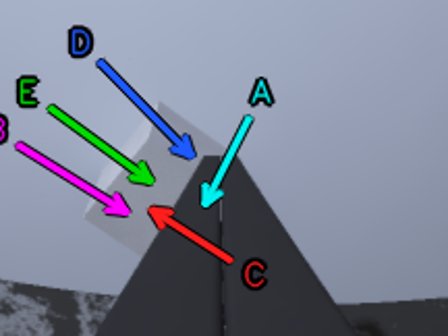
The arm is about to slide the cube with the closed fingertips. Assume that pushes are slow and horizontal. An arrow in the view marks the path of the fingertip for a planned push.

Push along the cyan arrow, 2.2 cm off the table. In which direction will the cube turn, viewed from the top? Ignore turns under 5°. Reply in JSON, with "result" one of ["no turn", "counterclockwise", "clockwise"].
{"result": "clockwise"}
